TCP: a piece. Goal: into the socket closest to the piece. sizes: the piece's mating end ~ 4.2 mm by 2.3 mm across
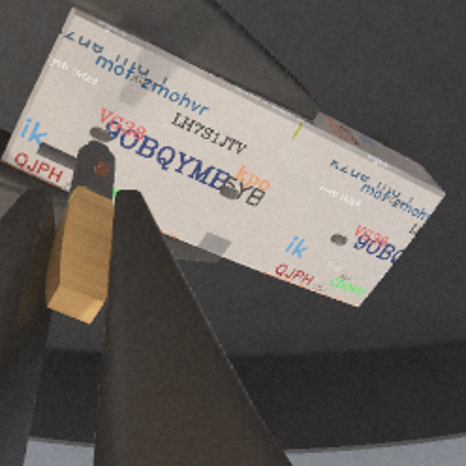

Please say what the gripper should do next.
It's lined up and straight, so slide it straight in.

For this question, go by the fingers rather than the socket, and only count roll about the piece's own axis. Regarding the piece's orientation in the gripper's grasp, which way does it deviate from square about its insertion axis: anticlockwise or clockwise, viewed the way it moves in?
Clockwise

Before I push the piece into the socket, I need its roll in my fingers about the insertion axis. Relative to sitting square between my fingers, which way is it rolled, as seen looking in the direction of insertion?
Clockwise

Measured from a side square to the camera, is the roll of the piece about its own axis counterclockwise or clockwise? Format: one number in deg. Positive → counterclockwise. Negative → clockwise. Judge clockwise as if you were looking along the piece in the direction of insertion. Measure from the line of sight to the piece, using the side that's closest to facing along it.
-18
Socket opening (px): (100, 134)
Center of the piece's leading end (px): (98, 147)
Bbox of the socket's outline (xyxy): [89, 126, 111, 142]
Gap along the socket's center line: 5.5 mm
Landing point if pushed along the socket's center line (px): (100, 135)
